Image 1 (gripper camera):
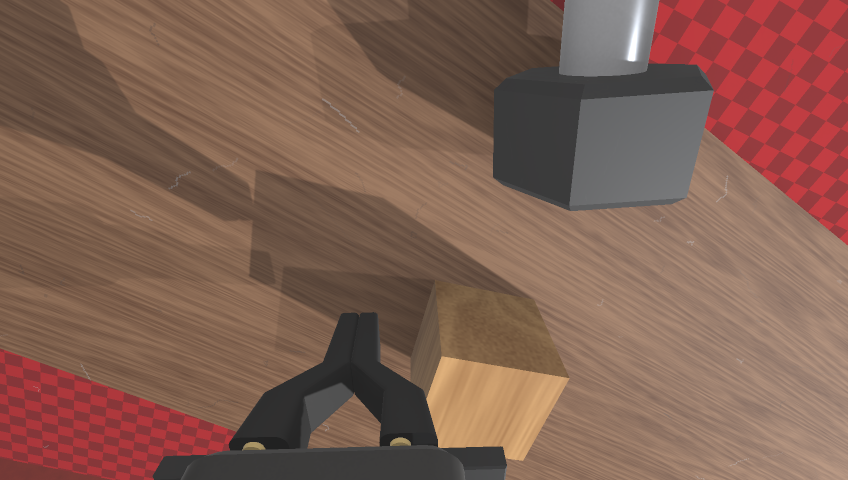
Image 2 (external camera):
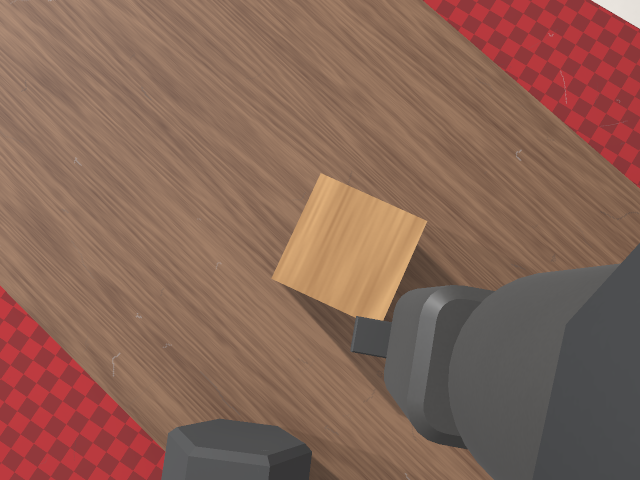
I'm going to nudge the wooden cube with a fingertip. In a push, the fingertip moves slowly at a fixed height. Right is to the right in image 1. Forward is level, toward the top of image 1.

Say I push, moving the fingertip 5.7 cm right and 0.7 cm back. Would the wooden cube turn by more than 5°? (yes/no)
yes
